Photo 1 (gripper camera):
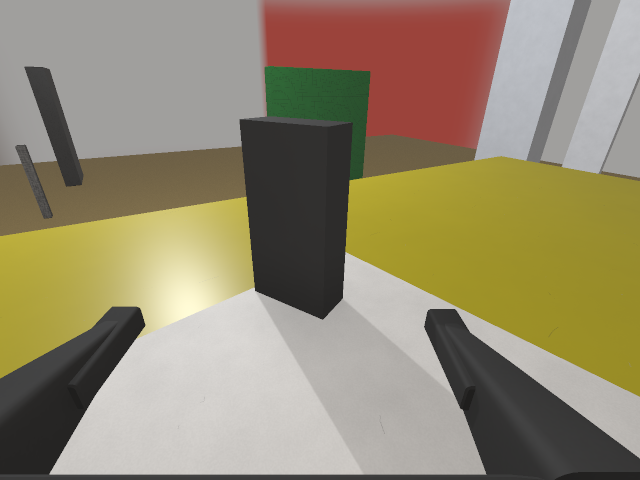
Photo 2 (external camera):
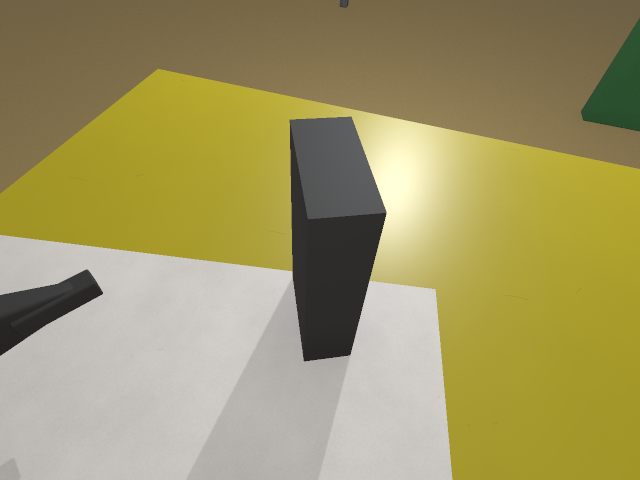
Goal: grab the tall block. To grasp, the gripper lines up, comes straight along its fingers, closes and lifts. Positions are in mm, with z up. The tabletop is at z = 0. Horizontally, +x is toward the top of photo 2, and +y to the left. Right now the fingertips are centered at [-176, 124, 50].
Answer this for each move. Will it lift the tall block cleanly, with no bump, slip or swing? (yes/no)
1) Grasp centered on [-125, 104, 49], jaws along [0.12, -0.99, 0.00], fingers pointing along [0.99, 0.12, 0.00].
no
